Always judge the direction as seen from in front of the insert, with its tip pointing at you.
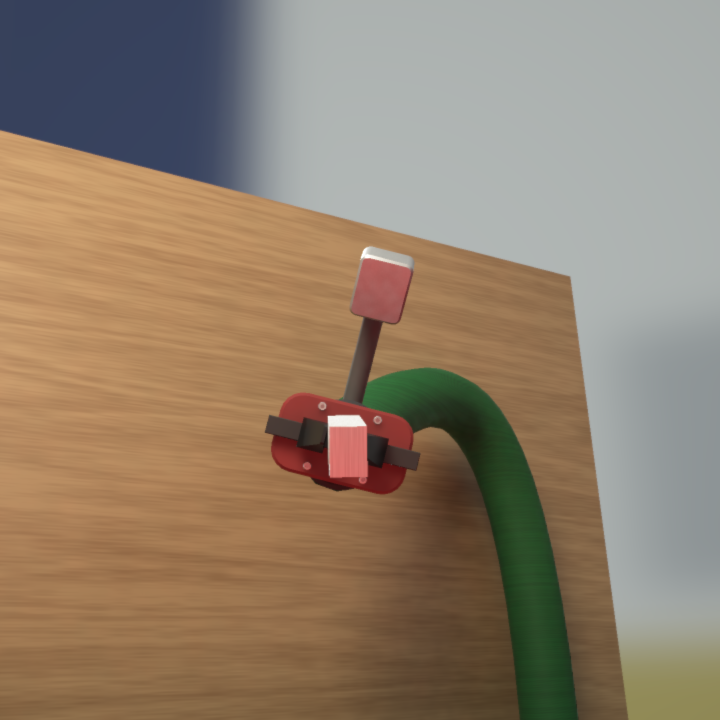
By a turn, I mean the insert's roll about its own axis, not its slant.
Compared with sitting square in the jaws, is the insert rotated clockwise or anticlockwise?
anticlockwise
